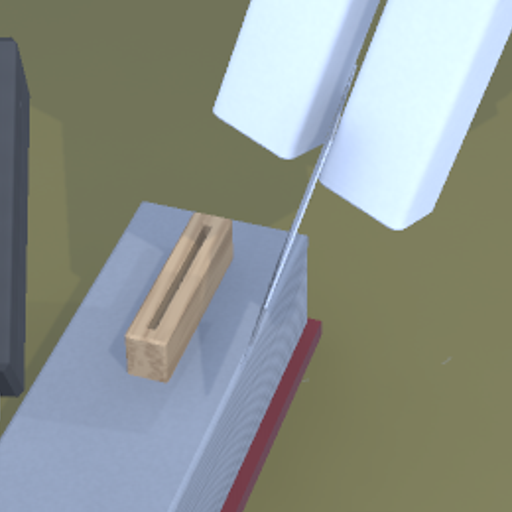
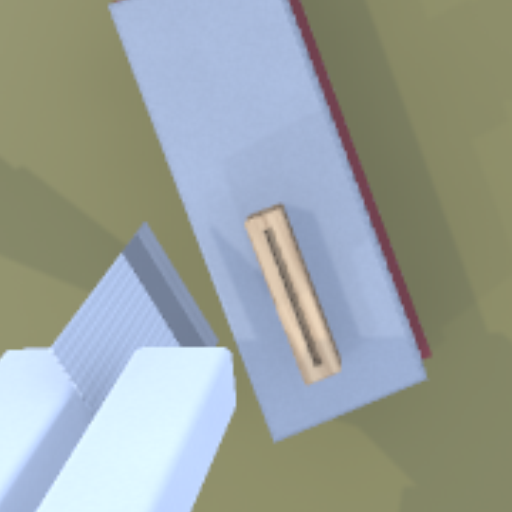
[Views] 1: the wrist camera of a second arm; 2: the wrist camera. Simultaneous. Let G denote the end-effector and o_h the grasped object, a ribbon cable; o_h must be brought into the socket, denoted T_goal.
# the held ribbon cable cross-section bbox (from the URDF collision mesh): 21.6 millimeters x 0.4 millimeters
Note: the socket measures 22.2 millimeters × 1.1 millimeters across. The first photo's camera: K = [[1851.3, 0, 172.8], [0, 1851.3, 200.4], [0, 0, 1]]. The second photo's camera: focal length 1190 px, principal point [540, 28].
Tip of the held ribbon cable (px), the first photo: [256, 324]
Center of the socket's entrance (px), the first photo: [180, 274]
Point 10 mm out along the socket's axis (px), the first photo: [177, 217]
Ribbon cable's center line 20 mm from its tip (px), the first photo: [305, 200]
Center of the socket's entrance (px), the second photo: [293, 297]
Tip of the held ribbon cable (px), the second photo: [181, 282]
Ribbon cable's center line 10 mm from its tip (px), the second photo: [160, 316]
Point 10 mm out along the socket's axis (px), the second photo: [291, 312]
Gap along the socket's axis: 2.6 mm
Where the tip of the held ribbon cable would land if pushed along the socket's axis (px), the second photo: [183, 279]
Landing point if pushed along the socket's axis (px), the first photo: [257, 338]

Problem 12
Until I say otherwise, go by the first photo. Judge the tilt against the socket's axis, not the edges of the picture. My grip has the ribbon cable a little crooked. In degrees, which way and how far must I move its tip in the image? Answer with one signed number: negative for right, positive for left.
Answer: -18°

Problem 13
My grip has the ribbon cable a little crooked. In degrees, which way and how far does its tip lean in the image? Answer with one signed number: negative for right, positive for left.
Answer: 18°

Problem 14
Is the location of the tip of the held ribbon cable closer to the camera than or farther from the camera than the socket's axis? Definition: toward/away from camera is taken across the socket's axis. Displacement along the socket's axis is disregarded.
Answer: Closer

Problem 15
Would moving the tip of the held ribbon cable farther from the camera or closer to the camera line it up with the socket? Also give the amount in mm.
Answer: 13.1 mm farther

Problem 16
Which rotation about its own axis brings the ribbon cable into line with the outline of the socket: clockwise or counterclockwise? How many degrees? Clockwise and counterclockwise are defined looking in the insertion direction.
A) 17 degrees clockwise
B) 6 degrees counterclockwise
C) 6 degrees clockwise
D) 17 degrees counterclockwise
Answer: C

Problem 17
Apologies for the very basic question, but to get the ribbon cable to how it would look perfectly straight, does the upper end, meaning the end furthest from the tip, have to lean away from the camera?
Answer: No

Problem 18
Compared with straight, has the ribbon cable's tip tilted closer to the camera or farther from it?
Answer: Closer to the camera.

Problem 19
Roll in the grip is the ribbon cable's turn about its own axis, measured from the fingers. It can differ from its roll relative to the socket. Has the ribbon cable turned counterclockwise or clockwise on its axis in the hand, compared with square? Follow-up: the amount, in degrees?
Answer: 24 degrees counterclockwise
